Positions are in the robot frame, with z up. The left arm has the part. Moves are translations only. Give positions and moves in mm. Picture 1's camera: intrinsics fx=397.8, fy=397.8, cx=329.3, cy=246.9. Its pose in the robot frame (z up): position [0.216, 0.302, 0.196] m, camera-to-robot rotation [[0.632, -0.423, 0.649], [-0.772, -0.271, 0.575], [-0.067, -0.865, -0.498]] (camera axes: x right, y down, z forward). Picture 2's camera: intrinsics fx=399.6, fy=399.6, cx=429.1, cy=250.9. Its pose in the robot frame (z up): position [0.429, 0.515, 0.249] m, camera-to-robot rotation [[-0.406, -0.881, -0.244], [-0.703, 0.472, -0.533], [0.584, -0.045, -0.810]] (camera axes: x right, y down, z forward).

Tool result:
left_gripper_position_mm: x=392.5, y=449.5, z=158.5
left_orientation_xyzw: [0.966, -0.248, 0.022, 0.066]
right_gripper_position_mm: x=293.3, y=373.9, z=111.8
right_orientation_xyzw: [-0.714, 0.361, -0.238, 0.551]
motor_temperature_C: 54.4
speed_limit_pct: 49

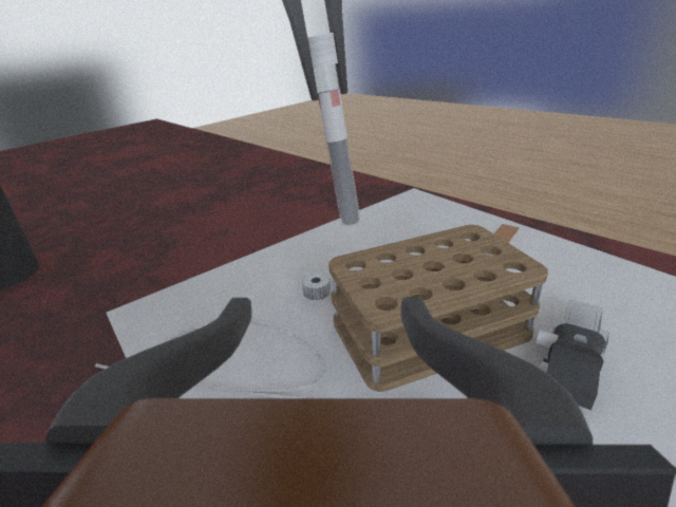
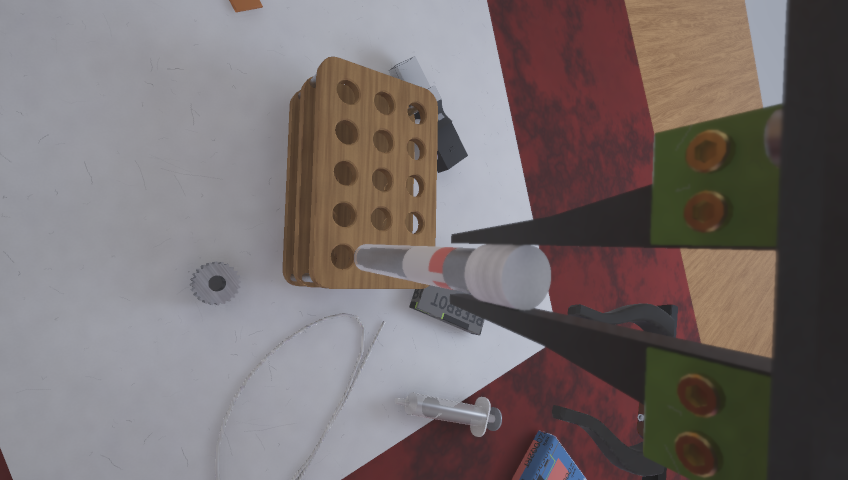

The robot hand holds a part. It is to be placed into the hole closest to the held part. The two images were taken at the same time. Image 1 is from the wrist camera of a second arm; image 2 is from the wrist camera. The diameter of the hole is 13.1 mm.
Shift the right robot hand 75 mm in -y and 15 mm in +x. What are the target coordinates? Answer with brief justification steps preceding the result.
Now at x=293.3, y=373.9, z=111.8
Move by x=15.0, y=-75.0, z=0.0
x: 293.3 + 15.0 = 308.3
y: 373.9 - 75.0 = 298.9
z: 111.8 + 0.0 = 111.8
So: x=308.3, y=298.9, z=111.8
